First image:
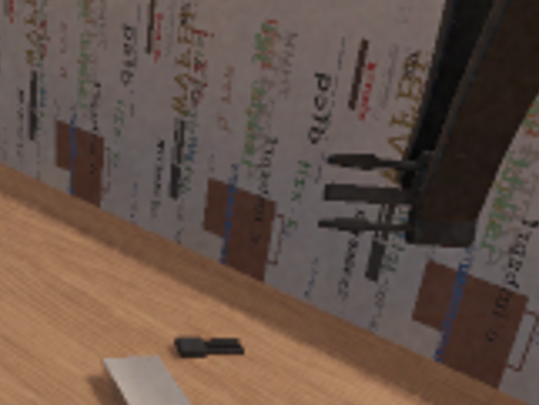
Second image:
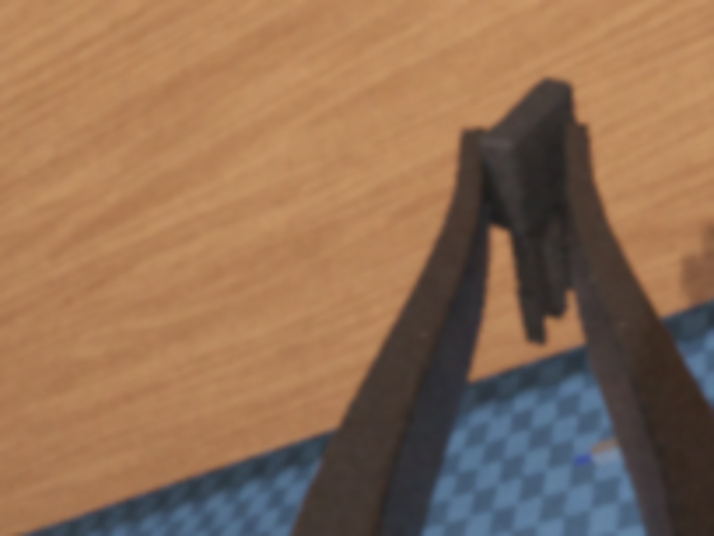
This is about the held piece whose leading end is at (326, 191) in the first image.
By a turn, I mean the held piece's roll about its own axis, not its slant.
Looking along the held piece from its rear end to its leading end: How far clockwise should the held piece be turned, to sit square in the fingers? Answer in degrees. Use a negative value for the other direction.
-29
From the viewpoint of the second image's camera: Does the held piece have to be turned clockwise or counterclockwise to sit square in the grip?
Counterclockwise
